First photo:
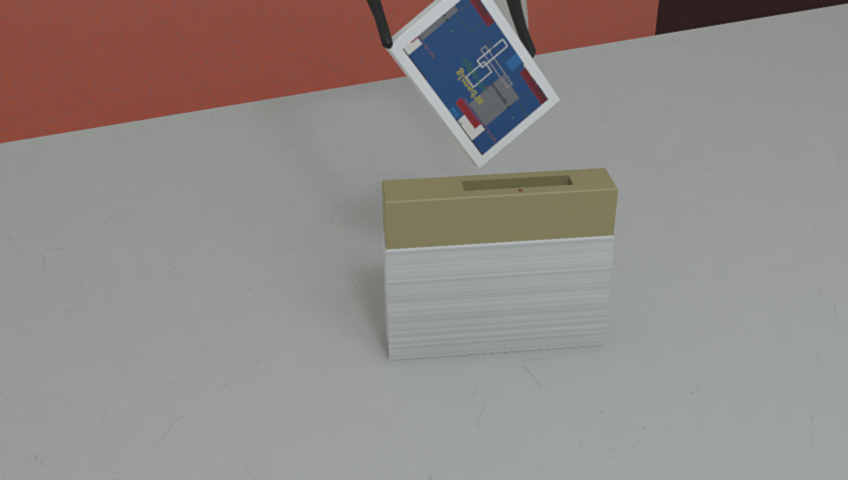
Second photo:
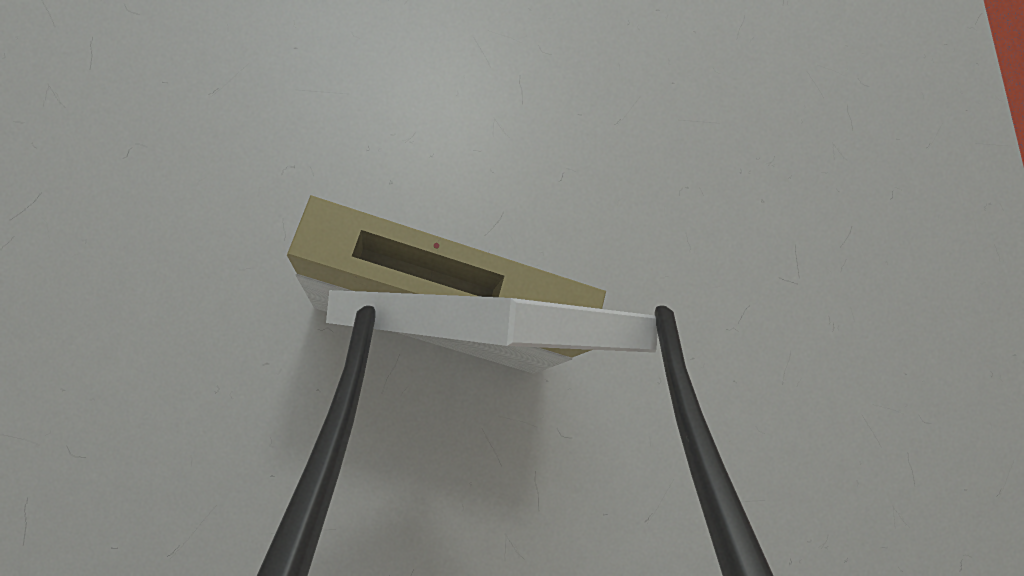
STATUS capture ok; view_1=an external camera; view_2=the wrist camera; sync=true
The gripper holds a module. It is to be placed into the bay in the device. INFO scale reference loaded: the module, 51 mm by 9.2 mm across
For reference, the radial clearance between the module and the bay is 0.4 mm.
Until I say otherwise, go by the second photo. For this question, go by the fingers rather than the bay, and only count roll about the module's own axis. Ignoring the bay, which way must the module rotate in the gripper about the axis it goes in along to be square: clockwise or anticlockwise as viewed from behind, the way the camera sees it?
anticlockwise
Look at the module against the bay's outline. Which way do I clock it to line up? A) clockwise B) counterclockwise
A
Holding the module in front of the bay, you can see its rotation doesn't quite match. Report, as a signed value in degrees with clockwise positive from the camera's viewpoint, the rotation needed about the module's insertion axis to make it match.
+16 degrees
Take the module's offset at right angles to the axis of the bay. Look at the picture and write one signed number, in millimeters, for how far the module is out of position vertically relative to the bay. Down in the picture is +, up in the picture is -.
+19.6 mm
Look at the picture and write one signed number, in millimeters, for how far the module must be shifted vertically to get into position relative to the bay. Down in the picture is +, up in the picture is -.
-19.6 mm
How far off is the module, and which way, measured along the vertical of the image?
19.6 mm toward the bottom
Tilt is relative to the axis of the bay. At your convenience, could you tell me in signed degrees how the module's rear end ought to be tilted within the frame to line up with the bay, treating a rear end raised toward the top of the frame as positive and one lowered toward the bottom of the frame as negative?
+10°
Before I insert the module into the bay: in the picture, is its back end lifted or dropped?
Dropped
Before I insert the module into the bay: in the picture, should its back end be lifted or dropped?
Lifted
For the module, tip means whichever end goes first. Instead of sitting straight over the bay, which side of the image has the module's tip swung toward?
Left
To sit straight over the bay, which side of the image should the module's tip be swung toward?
Right
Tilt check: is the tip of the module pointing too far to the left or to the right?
left
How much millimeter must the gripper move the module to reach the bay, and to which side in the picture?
8.7 mm to the right
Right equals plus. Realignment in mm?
8.7 mm
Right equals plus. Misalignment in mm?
-8.7 mm
